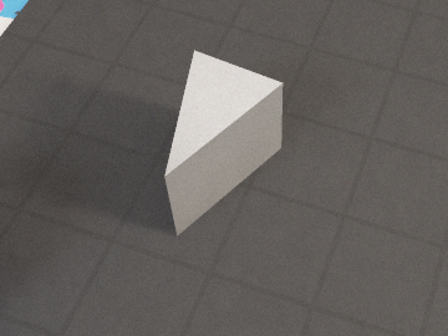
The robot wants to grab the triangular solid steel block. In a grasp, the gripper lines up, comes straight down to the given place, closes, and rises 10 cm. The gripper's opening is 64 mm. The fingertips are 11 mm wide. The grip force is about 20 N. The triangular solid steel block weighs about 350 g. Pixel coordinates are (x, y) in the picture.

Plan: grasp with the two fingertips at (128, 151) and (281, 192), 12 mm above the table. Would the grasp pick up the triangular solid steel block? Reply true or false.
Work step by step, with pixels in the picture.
Way in: clear.
The fingers overlap it by 30 mm from their tips.
Width at the pads: 20 mm
Once gripped, the pads press on it about 20° from head-on.
Weight: about 350 g
Center of mass: (218, 134), 13 mm horizontally from the middle of where it's gripped
The pads can hold that.
Answer: true
